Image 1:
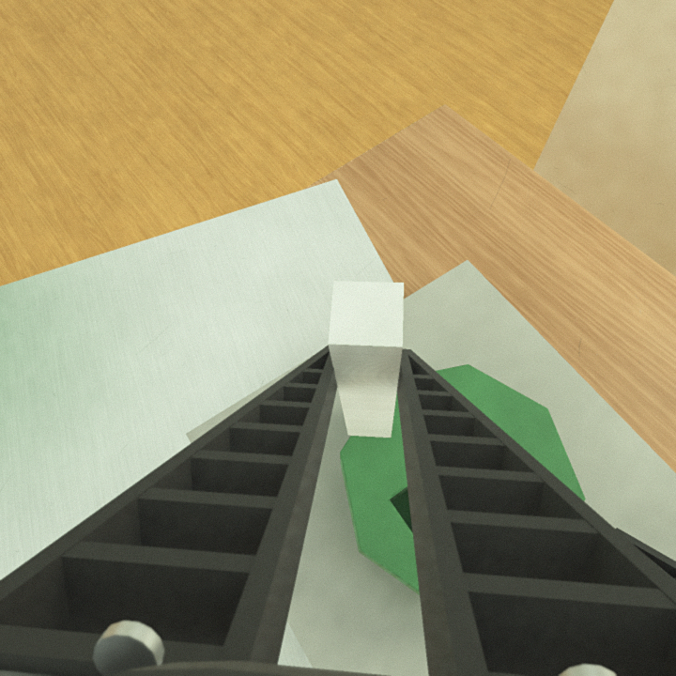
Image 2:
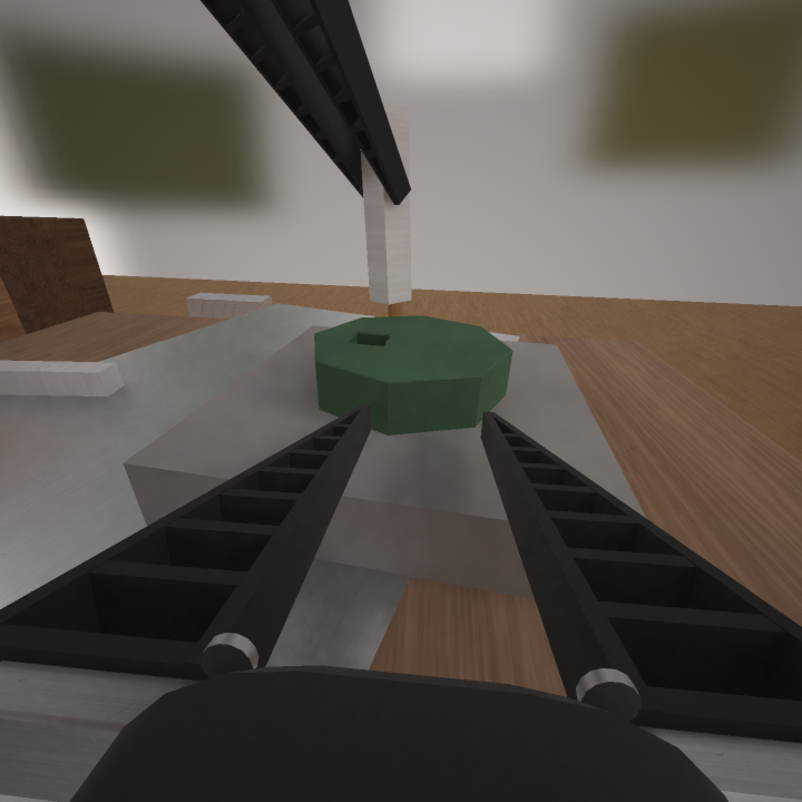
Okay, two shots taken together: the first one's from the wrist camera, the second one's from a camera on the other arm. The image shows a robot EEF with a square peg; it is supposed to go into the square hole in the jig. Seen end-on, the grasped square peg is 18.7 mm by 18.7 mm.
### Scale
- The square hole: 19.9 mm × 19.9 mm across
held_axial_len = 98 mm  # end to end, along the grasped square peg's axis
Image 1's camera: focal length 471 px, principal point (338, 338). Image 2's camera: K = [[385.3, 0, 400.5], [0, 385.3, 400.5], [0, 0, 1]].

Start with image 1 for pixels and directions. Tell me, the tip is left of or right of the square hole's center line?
left
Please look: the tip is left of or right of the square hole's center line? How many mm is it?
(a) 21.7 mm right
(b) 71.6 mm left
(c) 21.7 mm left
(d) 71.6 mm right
c
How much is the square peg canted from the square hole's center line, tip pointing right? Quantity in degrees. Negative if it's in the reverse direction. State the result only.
+3
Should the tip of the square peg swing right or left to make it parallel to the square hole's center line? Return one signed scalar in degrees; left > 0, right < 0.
+3
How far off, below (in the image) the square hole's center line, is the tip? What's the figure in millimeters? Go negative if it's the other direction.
-36.9
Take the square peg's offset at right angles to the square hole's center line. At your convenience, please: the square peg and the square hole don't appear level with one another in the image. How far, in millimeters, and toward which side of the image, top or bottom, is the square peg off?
Toward the top, 36.9 mm
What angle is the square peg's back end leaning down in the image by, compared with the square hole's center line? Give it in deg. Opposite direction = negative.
+1
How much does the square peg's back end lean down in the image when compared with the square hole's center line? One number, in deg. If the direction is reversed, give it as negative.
+1
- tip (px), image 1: (370, 415)
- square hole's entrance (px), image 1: (421, 505)
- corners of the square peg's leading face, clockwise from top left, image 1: (350, 394), (391, 396), (390, 437), (348, 435)
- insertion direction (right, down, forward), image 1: [0.01, 0.44, 0.90]
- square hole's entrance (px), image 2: (369, 338)
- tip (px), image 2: (390, 300)
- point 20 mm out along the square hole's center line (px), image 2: (368, 301)
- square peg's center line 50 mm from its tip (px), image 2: (387, 212)
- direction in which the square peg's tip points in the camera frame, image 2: [0.03, 0.90, 0.43]
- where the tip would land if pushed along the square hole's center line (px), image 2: (390, 318)
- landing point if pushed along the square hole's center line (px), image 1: (369, 422)
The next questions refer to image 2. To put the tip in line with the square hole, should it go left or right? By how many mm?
left, 12.6 mm
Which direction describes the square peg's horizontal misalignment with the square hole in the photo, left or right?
Right
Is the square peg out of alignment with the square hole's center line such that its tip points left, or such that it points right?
right
